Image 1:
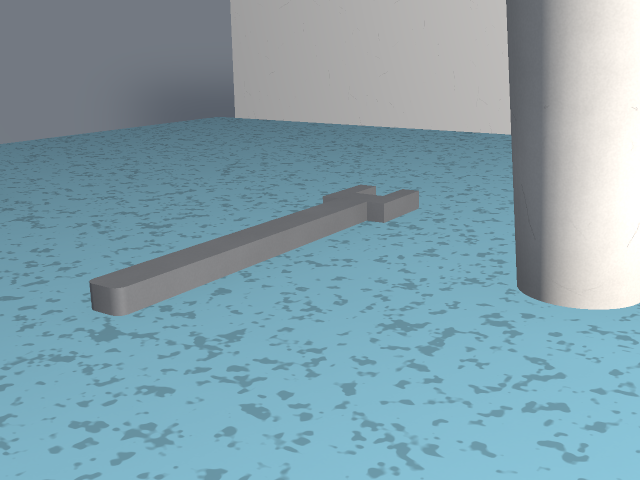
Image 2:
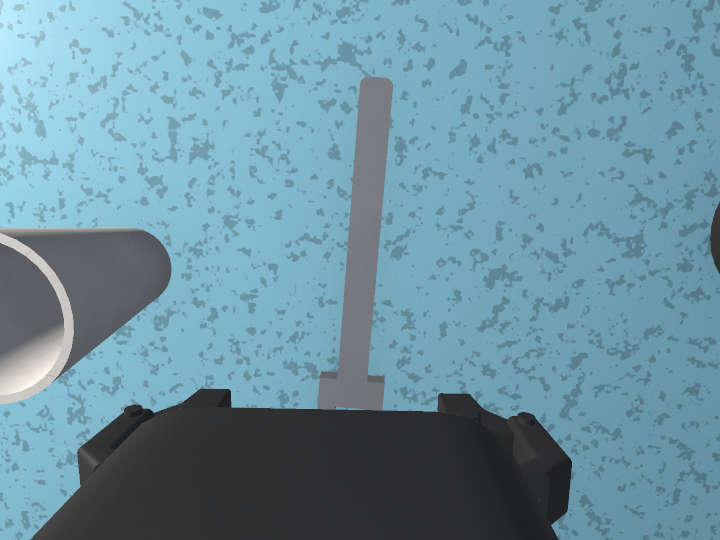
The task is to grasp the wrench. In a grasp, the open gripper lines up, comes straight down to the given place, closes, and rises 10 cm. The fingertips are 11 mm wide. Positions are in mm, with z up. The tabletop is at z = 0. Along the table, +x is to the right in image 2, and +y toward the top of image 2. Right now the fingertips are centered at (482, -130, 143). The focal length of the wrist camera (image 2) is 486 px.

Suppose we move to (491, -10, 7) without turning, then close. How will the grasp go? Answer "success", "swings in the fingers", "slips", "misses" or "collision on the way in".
swings in the fingers

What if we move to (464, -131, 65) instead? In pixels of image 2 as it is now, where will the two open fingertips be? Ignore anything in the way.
(240, 332) and (376, 335)

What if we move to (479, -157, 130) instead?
(237, 462) and (421, 466)

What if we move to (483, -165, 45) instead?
(290, 383) and (412, 385)

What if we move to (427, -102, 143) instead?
(48, 317) and (258, 320)
